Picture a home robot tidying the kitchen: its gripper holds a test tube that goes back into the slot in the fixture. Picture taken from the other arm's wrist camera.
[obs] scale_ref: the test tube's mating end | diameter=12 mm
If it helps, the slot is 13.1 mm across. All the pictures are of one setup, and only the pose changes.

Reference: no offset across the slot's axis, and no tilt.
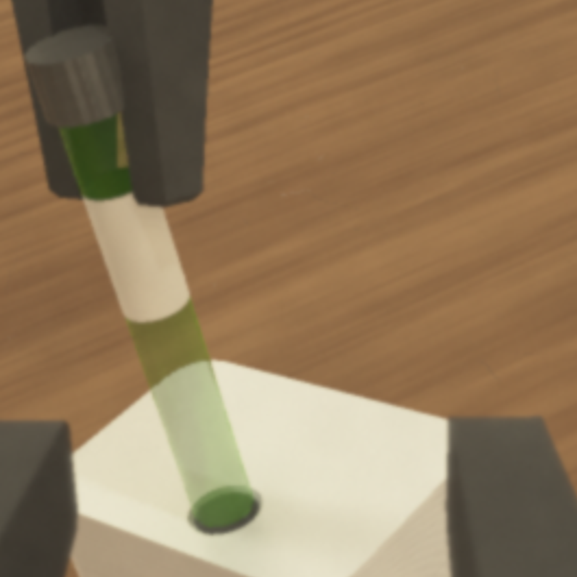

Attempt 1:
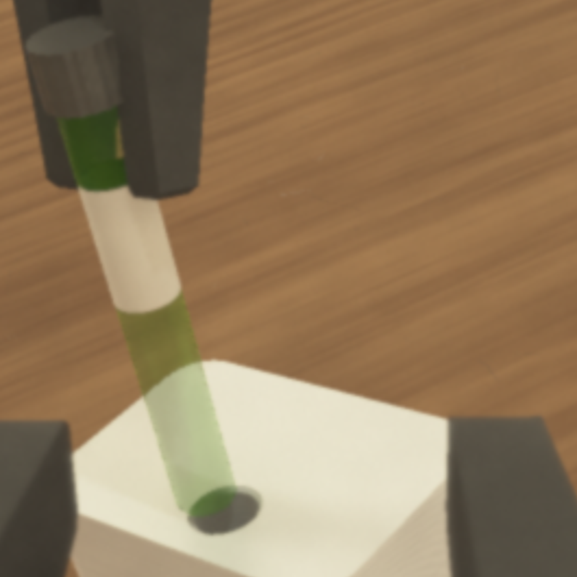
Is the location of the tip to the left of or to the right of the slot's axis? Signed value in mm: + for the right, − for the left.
-3
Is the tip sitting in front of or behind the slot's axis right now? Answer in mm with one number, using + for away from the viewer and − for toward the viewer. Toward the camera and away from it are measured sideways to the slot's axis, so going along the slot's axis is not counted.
+3
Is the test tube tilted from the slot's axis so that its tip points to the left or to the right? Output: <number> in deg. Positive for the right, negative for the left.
-2
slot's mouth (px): [225, 509]
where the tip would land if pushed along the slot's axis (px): [209, 504]
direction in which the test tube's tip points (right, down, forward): [0.18, 0.79, 0.59]

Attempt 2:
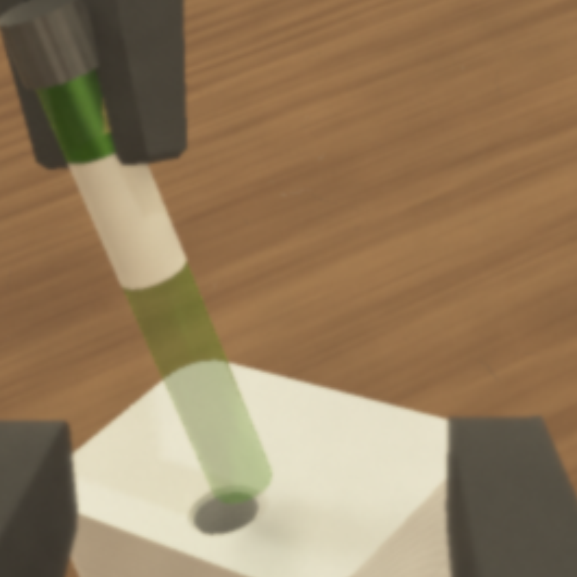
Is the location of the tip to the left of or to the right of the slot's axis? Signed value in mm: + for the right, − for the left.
+5
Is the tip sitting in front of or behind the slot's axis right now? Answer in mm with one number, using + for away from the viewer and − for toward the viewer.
-4
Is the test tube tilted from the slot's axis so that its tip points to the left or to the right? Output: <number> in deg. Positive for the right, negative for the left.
+4
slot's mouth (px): [225, 509]
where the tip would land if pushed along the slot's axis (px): [253, 514]
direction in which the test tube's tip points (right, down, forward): [0.31, 0.80, 0.51]

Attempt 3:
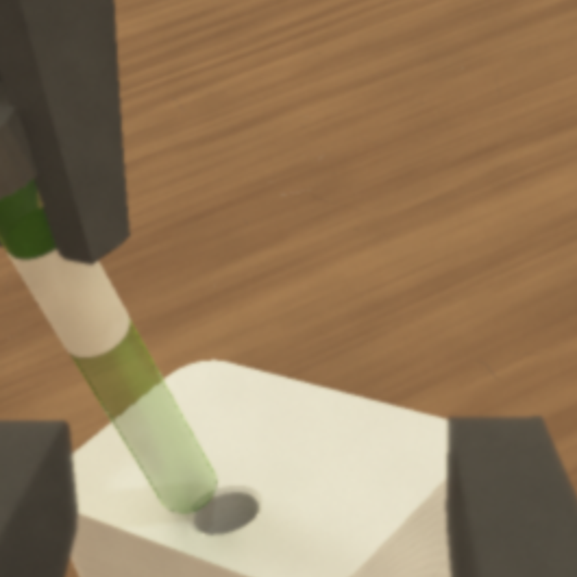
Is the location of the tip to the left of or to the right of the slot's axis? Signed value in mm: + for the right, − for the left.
-5
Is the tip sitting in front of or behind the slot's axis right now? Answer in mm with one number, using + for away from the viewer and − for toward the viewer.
+5
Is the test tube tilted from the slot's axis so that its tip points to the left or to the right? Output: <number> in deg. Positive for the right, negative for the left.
+7
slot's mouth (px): [225, 509]
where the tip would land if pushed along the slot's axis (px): [194, 503]
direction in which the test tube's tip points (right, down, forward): [0.27, 0.61, 0.75]

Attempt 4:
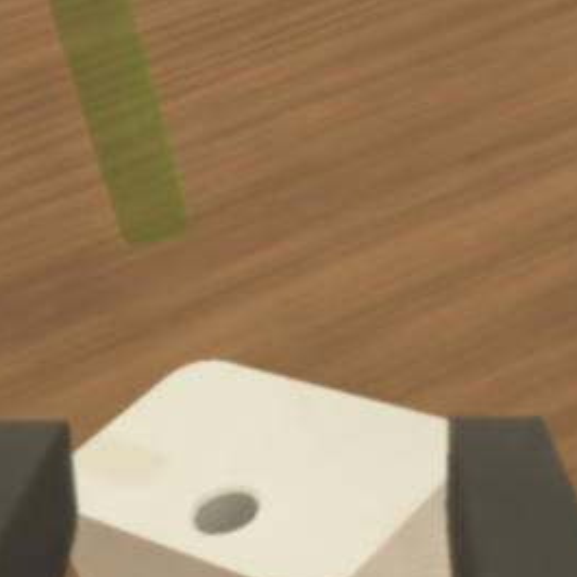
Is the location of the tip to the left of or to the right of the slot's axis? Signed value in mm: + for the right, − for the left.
+4
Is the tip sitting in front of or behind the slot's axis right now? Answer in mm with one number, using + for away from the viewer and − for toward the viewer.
-2
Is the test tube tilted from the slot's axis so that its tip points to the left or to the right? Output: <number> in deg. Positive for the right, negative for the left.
-1
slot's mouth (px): [225, 509]
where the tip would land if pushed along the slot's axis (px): [246, 509]
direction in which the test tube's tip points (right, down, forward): [0.19, 0.79, 0.59]

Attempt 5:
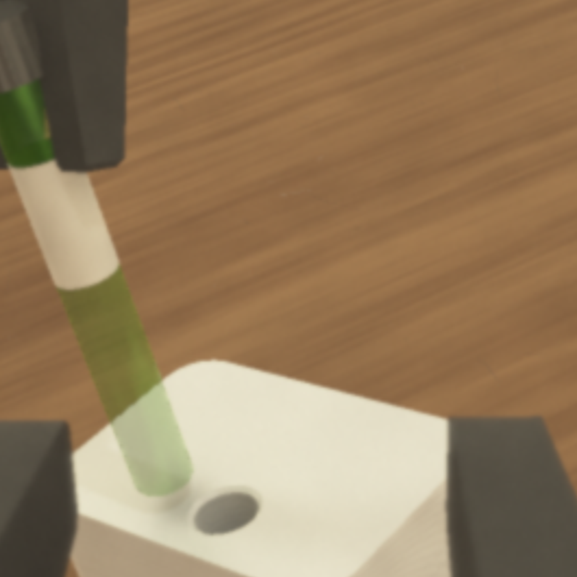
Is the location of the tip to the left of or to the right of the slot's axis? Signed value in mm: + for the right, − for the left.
-9
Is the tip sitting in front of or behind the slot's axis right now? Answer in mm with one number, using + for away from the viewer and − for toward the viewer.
+9
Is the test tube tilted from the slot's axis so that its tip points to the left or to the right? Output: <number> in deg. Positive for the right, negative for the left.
+1
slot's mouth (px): [225, 509]
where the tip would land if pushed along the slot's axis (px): [172, 498]
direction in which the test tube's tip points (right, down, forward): [0.24, 0.80, 0.54]

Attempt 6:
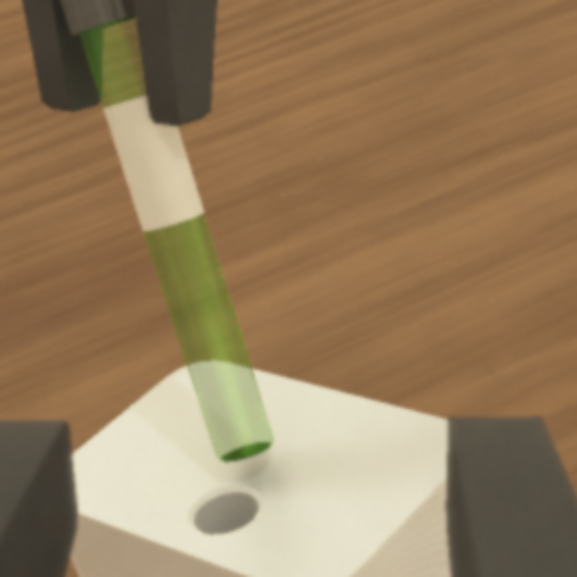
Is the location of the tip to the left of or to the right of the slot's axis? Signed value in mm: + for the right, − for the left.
+7
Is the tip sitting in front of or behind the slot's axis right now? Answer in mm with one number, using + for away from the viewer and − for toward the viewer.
+10
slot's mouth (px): [225, 509]
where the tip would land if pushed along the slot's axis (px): [252, 471]
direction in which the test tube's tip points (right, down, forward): [0.28, 0.93, 0.25]

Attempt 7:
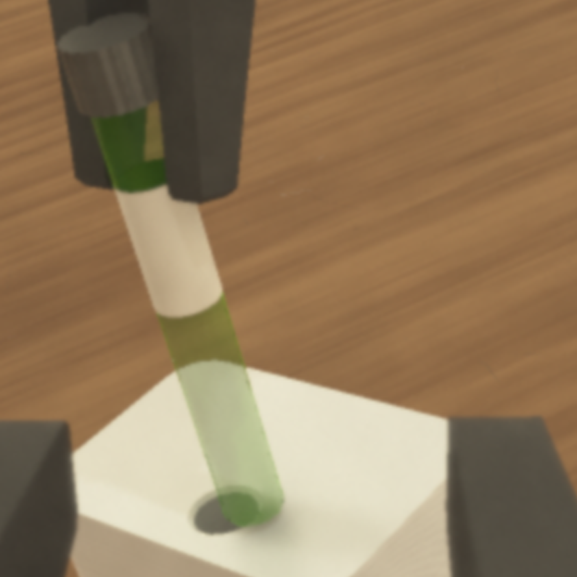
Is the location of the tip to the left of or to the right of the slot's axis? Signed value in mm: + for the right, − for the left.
+6
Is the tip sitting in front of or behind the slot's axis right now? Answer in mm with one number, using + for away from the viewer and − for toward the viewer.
-5
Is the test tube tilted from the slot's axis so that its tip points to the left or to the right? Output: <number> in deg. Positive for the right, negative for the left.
0
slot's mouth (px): [225, 509]
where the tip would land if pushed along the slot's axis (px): [257, 516]
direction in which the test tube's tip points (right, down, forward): [0.22, 0.79, 0.57]
